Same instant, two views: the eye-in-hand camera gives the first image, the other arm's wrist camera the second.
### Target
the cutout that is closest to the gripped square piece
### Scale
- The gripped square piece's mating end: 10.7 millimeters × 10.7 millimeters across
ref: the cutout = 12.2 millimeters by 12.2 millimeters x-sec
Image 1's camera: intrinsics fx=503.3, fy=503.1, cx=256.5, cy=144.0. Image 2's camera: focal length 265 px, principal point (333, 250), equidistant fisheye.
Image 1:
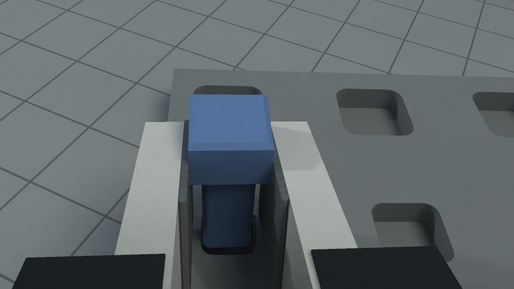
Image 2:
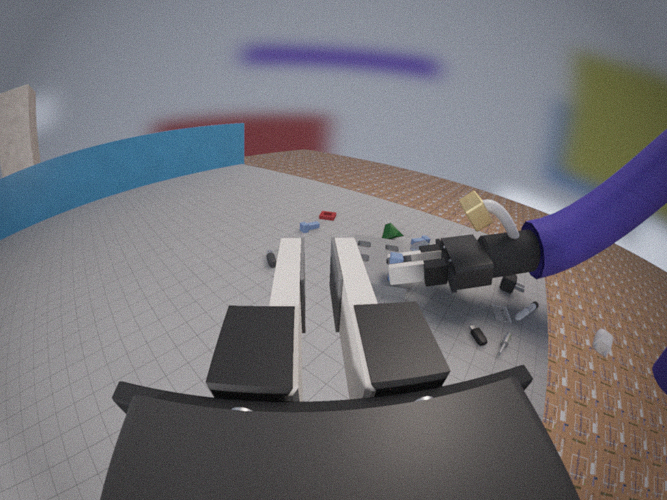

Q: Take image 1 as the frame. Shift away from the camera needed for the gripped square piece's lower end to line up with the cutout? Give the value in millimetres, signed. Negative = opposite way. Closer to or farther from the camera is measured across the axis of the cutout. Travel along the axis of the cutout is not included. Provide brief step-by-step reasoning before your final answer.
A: Image 1: bottom at (226, 228), cutout at (228, 231)
Image 2: bottom at (391, 279), cutout at (392, 279)
Let g be the gap along the axis, d the offset away from image 1's camera, and s the offset to the right in image 1
s ≈ -0.7 mm
In image 1 it looks 0.5 mm out along the axis: 0.58 g + 0.82 d = 0.5
In image 2 it looks -0.3 mm out along the axis: 0.84 g - 0.05 d + 0.54 s = -0.3
Solving: g = 0.1 mm, d = 0.5 mm
=> -0.5
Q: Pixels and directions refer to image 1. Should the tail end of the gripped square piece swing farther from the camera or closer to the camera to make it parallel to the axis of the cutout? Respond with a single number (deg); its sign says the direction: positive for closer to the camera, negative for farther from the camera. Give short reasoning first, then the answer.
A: Bottom at (226, 228)
30 mm back along its center line: (229, 135)
If it were straight, that would be at (229, 135)
The difference has a component of 0.0 px farther from the camera
At about 3.68 px/mm, that's 0.0 / 3.68 = 0.0 mm
Its tail end leans asin(0.0 / 30) = 0° that way
=> 0
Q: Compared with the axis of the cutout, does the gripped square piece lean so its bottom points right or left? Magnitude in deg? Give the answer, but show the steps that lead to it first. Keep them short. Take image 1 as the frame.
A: Bottom at (226, 228)
30 mm back along its center line: (229, 135)
If it were straight, that would be at (229, 135)
The difference has a component of 0.0 px right
At about 5.32 px/mm, that's 0.0 / 5.32 = 0.0 mm
Its tail end leans asin(0.0 / 30) = 0° that way
=> 0°
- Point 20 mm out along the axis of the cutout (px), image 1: (231, 173)
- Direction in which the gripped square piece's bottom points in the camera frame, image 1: [-0.06, 0.71, 0.70]
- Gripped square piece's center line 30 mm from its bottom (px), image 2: (396, 258)
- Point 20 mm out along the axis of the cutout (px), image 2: (395, 265)
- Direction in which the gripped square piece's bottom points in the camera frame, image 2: [-0.07, 0.88, 0.47]
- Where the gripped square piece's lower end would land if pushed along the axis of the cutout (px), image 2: (391, 279)
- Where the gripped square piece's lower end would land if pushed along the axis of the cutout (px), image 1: (226, 229)
